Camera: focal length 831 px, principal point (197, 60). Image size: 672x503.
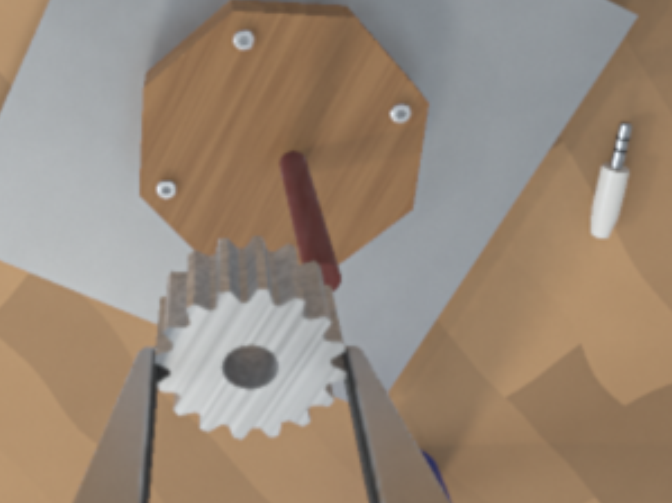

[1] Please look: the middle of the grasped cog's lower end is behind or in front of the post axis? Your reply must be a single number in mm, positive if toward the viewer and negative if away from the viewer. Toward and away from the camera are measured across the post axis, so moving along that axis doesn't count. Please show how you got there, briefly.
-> Leading end at (246, 309), post at (323, 279)
Gap along the axis ≈ 16.7 mm
Pushed straight on, it lands at (241, 259)
Its miss has a component of 33.2 px toward the viewer
Scale that way ≈ 4.36 px/mm
Offset = 33.2 / 4.36 = 7.6 mm
Answer: 7.6
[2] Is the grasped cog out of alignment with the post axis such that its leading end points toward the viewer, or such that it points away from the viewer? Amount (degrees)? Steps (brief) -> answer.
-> If it were straight, the grasped cog would be seen about 35° from end-on
It's seen about 39° from end-on
Its tail end leans 39 - 35 = 4° away from the viewer, so its leading end points toward the viewer
Answer: Toward, 4 degrees
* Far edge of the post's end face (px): (326, 294)
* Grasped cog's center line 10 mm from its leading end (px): (249, 348)
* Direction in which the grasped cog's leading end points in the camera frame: [0.01, -0.39, 0.92]
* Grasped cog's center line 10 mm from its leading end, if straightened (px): (250, 343)
